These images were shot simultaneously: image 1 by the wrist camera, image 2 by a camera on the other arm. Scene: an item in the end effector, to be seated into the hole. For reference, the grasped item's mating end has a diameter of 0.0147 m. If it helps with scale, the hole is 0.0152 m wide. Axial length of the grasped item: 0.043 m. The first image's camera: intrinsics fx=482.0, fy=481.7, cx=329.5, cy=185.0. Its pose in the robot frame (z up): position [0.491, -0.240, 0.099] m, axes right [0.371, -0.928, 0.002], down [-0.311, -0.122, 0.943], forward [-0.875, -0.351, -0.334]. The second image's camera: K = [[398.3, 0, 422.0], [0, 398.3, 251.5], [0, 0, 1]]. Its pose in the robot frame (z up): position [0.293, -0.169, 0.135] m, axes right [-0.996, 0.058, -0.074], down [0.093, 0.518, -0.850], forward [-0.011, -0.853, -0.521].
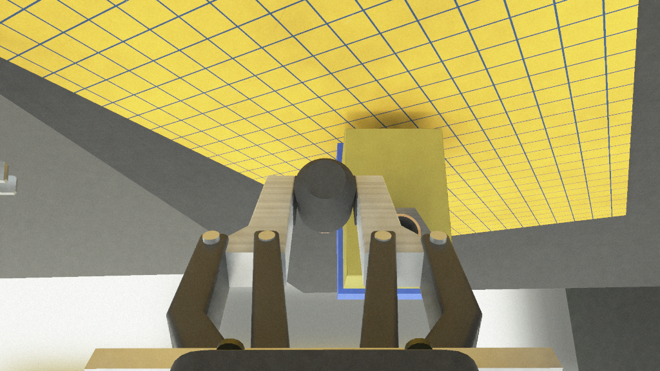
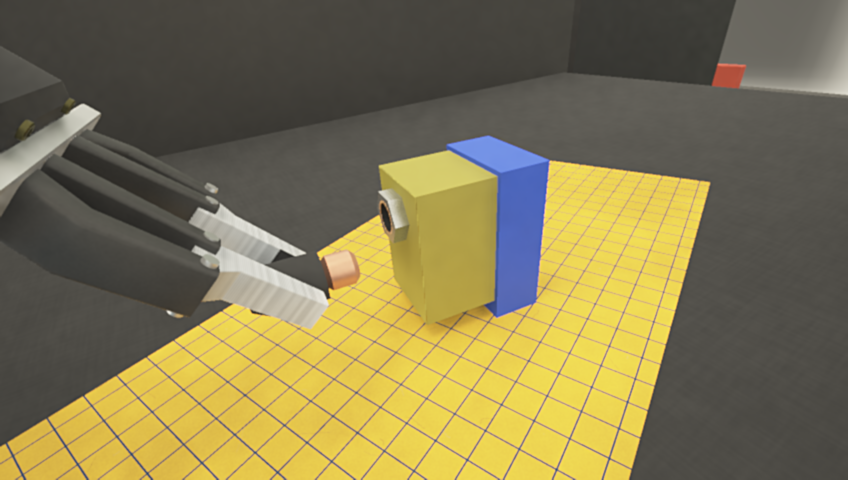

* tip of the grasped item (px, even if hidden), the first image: (325, 216)
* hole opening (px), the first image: (401, 232)
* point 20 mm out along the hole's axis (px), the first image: (408, 220)
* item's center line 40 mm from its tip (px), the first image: (325, 182)
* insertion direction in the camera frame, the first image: [-0.01, 0.33, 0.94]
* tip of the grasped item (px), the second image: (356, 264)
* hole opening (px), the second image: (385, 217)
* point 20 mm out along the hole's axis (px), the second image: (347, 227)
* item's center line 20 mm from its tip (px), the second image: (307, 279)
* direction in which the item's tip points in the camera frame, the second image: [0.91, -0.27, 0.32]
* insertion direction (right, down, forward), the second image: [0.91, -0.27, 0.32]
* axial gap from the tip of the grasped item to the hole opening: 25.4 mm
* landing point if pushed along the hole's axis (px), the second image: (412, 248)
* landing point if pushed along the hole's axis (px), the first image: (325, 232)
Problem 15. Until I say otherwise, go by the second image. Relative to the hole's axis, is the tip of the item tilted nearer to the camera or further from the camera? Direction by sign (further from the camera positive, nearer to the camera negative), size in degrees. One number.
0
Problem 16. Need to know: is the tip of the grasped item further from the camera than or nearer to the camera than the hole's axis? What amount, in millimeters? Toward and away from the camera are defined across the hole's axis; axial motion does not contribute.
nearer, 29.7 mm
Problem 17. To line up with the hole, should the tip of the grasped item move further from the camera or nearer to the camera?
further
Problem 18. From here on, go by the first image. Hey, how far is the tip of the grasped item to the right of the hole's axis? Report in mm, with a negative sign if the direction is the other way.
-34.2
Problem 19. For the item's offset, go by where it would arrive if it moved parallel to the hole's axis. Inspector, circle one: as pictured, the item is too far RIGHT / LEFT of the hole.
Left
